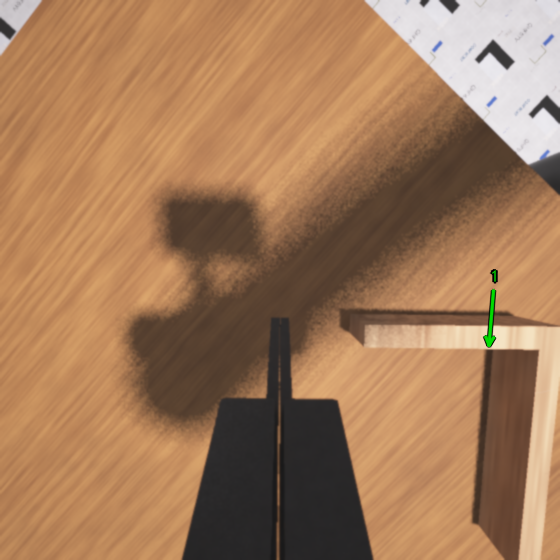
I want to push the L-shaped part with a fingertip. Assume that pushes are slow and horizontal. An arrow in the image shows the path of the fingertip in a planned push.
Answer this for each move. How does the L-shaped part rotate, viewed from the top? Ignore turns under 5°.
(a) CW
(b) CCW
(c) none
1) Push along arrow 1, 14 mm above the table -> c
